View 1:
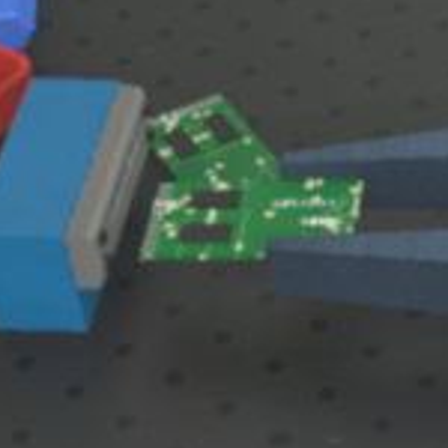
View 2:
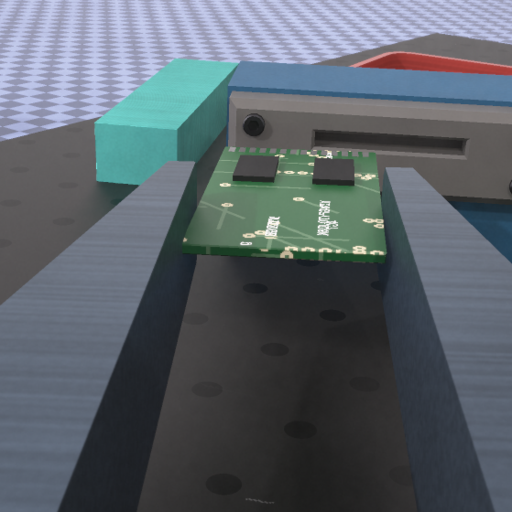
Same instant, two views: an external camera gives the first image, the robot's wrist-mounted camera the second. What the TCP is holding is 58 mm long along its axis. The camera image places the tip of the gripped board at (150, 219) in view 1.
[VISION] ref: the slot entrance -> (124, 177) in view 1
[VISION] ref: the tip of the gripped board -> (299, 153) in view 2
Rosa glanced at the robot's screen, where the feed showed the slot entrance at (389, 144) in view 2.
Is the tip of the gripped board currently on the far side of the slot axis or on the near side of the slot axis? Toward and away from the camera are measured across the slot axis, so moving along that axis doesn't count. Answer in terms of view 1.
near side
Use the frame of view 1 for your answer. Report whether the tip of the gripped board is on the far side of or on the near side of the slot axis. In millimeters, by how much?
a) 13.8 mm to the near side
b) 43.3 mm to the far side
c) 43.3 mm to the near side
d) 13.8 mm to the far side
a
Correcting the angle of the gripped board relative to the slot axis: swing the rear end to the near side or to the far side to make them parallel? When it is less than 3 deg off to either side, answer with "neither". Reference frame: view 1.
neither
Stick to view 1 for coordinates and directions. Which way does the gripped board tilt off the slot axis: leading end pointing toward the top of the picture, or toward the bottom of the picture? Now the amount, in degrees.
down, 1.6 deg
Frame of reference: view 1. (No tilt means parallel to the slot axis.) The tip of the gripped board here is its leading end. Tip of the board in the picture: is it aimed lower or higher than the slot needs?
lower
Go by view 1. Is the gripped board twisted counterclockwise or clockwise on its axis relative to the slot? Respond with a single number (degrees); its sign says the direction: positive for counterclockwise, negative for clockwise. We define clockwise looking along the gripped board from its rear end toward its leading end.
1.2
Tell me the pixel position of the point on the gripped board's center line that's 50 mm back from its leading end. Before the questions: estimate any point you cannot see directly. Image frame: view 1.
(327, 218)
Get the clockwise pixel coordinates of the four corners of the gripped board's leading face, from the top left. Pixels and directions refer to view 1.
(160, 181), (161, 186), (140, 258), (139, 254)
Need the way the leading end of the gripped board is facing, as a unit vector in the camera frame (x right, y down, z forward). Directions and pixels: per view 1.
[-1.00, 0.00, 0.06]
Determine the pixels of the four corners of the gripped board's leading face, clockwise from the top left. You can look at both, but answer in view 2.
(225, 146), (375, 152), (375, 160), (225, 154)
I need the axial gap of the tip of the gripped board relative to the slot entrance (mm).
11.6 mm
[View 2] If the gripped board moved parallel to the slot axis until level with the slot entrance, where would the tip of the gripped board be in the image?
(302, 137)
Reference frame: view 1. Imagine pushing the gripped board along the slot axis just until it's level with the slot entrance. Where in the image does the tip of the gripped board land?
(109, 218)
